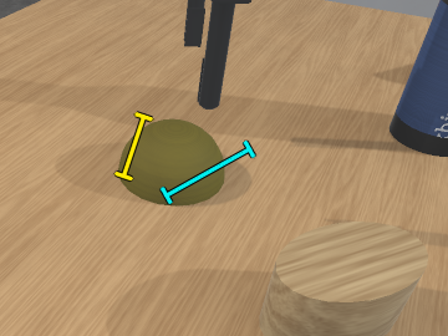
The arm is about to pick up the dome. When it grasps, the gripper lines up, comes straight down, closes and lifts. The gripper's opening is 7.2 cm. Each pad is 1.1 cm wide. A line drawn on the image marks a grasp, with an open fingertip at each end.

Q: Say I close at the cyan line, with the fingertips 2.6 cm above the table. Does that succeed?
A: No.
